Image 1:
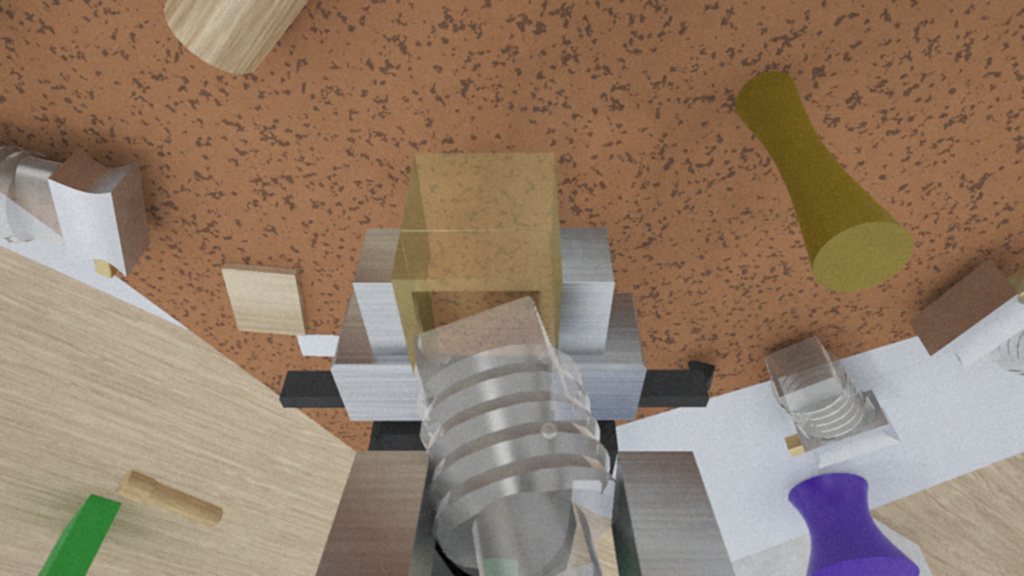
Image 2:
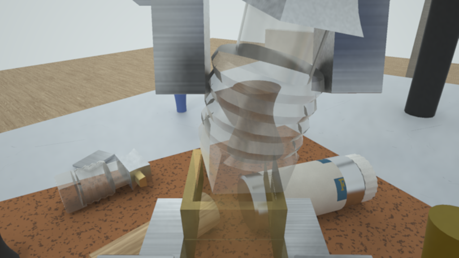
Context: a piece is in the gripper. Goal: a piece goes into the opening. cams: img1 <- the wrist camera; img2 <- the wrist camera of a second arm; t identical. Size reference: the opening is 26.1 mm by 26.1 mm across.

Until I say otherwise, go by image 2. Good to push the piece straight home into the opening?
No. Tilt the piece's rear end 13° to the left, pivoting on its tip. Roll it 15° clockwise, as seen from its rear end. Shift the piece 2.0 mm to the left and 1.0 mm further from the camera. Then guide it straight in.

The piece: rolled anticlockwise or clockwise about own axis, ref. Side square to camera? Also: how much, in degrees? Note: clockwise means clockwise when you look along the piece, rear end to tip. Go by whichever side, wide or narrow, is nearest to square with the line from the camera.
anticlockwise, 26°

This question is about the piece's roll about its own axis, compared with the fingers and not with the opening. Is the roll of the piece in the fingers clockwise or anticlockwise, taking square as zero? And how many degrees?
anticlockwise, 15°
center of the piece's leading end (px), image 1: (489, 347)
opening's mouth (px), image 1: (481, 332)
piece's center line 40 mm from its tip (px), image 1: (531, 526)
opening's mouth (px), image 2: (233, 174)
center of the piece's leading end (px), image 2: (238, 169)
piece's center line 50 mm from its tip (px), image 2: (279, 29)
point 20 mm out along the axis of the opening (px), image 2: (233, 128)
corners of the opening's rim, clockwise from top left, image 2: (202, 154), (264, 154), (272, 200), (194, 200)
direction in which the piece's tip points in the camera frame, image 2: [-0.21, 0.85, 0.48]
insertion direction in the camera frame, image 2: [0.01, 0.87, 0.49]
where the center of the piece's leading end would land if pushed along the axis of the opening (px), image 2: (238, 176)
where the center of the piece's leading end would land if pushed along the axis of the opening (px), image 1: (490, 334)

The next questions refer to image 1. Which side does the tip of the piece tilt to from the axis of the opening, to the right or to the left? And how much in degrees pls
left, 13°

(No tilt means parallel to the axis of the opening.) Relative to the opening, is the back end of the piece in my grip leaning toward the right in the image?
Yes
